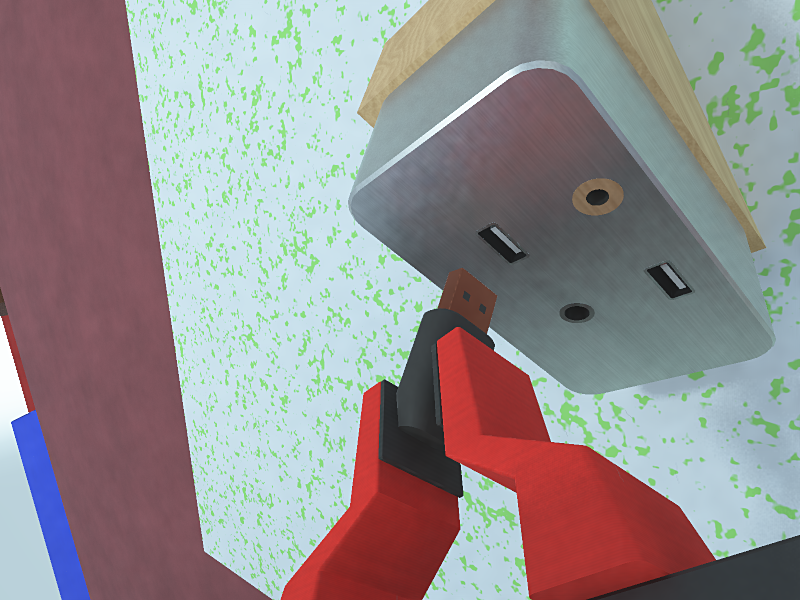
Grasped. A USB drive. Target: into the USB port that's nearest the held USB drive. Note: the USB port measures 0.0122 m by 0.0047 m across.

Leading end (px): [473, 283]
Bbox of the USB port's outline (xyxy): [477, 224, 527, 263]
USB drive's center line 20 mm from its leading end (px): [450, 361]
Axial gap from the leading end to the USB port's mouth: 7.4 mm
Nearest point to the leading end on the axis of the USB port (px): [500, 269]

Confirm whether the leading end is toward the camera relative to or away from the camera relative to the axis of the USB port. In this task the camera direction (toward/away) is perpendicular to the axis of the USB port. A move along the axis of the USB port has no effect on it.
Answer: Away

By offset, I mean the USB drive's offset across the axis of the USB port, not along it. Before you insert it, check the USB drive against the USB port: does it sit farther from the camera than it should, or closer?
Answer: Farther

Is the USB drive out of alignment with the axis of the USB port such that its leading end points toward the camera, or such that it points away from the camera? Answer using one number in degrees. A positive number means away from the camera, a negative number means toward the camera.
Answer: -7

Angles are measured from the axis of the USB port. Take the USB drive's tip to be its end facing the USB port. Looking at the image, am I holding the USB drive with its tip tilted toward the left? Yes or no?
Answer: No

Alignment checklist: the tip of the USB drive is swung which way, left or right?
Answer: right

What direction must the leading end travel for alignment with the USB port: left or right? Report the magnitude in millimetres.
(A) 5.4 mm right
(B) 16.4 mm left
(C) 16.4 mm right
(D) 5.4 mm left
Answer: A
